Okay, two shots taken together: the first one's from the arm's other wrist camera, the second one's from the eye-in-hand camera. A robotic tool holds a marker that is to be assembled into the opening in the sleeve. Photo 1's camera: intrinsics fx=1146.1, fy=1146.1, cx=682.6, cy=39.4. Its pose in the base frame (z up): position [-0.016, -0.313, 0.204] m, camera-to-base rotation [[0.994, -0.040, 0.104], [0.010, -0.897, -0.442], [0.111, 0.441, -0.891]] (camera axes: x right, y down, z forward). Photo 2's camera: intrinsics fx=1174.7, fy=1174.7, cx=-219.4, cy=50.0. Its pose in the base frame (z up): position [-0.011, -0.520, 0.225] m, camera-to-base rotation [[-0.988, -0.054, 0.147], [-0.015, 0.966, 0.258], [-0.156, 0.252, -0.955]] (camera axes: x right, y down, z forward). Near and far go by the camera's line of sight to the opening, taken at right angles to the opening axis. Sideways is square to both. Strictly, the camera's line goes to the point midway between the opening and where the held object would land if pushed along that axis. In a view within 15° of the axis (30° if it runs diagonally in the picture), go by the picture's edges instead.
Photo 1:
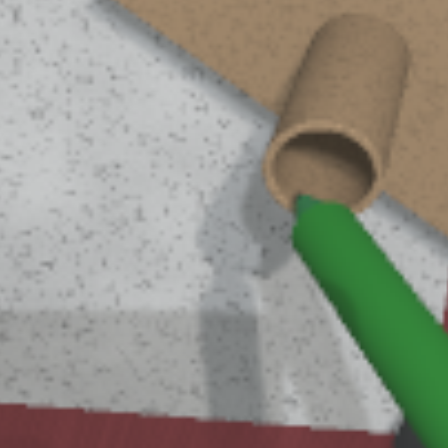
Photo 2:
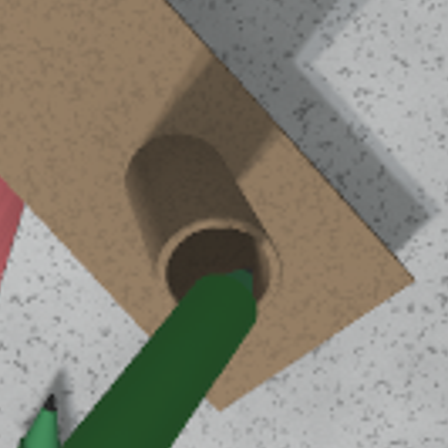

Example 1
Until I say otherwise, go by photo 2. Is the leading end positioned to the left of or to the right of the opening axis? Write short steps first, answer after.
Leading end at (249, 270), opening at (219, 273)
Gap along the axis ≈ 2.7 mm
Pushed straight in, it lands at (246, 263)
Its miss has a component of 28.7 px to the right
Scale that way ≈ 5.79 px/mm
Offset = 28.7 / 5.79 = 5.0 mm
Answer: right

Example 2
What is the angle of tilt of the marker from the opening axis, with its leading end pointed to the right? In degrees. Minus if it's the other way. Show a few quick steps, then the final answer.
Leading end at (249, 270)
50 mm back along its center line: (146, 407)
If it were straight, that would be at (332, 429)
The difference has a component of 159.2 px to the left
At about 7.34 px/mm, that's 159.2 / 7.34 = 21.7 mm
Its rear end leans asin(21.7 / 50) = 26° that way, so its leading end points to the right
Answer: 26

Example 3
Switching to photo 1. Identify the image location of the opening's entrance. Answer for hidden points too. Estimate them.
(323, 174)

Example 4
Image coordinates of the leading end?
(297, 194)

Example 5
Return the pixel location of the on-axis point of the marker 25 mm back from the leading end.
(344, 259)

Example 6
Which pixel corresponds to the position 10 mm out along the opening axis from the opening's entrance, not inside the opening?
(313, 205)

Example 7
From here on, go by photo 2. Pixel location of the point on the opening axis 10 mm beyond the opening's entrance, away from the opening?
(230, 299)

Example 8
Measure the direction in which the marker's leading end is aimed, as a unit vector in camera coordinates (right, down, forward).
[0.60, -0.25, 0.76]

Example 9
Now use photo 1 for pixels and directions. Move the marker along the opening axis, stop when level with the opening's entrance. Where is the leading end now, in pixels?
(300, 186)

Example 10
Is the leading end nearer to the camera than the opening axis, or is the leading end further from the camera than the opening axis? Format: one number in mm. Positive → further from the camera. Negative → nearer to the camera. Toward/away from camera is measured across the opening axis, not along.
3.8

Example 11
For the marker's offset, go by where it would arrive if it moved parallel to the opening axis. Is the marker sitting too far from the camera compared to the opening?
Yes

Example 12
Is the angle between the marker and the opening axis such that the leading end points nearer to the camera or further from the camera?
further

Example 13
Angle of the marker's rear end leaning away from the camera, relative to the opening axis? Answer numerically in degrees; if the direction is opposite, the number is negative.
-14
